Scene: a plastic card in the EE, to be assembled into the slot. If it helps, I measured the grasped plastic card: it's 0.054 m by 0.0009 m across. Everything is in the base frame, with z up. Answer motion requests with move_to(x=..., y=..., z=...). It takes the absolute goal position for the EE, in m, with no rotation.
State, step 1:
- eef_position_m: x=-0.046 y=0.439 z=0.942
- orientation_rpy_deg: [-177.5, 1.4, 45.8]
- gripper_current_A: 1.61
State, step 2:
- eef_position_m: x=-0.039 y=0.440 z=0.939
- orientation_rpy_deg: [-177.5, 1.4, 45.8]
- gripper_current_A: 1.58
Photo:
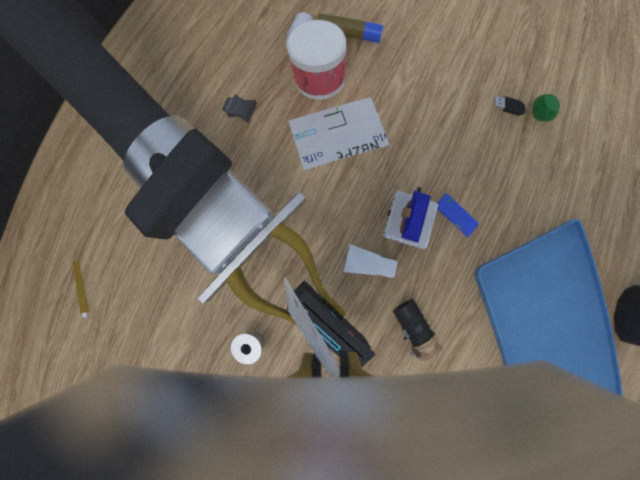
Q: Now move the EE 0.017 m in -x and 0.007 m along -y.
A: move_to(x=-0.056, y=0.433, z=0.939)
